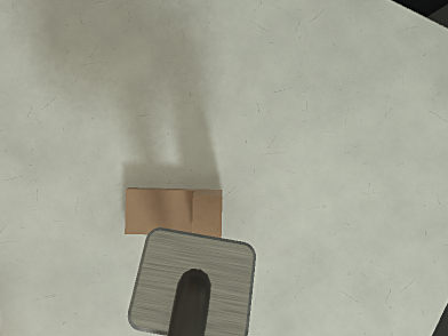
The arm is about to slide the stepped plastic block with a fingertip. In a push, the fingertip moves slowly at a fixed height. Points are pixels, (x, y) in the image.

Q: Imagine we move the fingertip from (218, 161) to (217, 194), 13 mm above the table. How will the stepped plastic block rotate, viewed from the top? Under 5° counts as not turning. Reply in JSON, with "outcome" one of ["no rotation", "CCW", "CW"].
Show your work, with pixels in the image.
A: In the image, it goes mostly down.
The center of mass is at (187, 213).
The push's line passes right of the center of mass.
Pushing down, right of the center of mass, turns it clockwise.
Answer: {"outcome": "CW"}
